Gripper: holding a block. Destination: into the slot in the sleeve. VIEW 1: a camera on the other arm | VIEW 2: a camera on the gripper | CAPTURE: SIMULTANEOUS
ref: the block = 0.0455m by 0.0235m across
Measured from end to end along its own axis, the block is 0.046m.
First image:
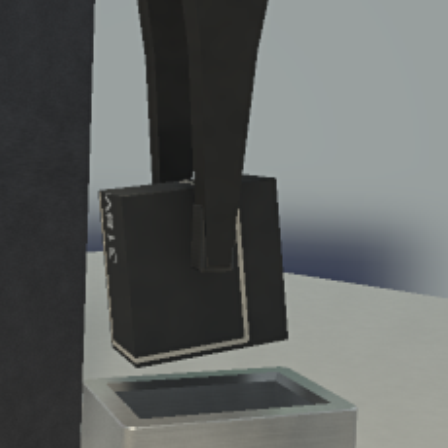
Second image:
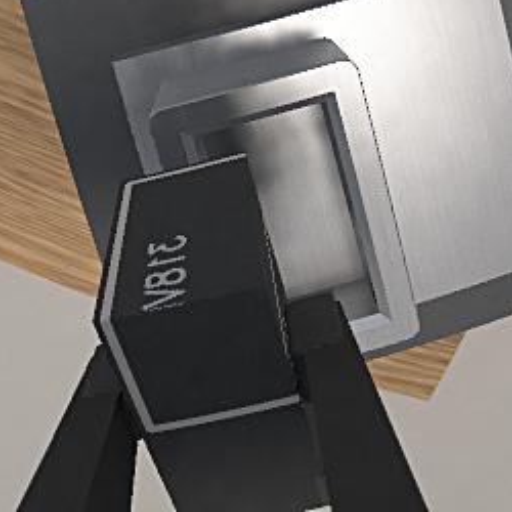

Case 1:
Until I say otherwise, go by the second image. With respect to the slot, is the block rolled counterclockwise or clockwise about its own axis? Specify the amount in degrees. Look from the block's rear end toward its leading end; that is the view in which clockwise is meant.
0 deg

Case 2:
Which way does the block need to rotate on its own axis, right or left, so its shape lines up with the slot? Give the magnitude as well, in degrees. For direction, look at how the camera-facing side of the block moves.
0 deg

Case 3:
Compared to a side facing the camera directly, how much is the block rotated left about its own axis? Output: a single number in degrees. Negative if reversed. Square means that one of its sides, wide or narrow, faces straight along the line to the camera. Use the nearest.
13

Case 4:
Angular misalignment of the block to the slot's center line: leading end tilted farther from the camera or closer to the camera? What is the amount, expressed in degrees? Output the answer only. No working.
closer, 7 deg

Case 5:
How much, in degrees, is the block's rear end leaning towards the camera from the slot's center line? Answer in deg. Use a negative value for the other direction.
-7

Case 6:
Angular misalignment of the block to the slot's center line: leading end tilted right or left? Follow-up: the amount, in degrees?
left, 1 deg

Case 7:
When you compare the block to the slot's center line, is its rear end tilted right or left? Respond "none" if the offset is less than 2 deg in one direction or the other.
none

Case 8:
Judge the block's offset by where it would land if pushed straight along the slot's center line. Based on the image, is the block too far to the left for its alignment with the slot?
Yes

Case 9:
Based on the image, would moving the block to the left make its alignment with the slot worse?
Yes

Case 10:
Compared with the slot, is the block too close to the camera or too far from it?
Too far
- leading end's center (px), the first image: (199, 343)
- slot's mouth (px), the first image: (216, 393)
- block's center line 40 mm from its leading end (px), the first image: (187, 206)
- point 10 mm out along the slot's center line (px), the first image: (217, 356)
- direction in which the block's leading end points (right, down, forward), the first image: [0.08, 0.99, 0.06]
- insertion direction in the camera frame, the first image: [-0.03, 1.00, 0.02]
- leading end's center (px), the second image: (215, 268)
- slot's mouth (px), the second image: (290, 234)
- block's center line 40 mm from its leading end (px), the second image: (221, 399)
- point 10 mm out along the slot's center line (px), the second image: (295, 252)
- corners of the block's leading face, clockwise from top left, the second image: (120, 180), (244, 149), (301, 343), (188, 369)
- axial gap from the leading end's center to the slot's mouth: 10 mm
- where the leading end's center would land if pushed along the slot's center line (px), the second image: (215, 249)
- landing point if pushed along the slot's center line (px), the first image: (197, 377)

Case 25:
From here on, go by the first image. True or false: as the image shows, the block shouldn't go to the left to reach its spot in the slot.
True

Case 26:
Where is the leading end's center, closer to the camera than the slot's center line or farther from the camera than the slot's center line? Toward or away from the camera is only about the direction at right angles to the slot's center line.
farther

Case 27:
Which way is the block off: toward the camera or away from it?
Away from the camera, 15 mm.
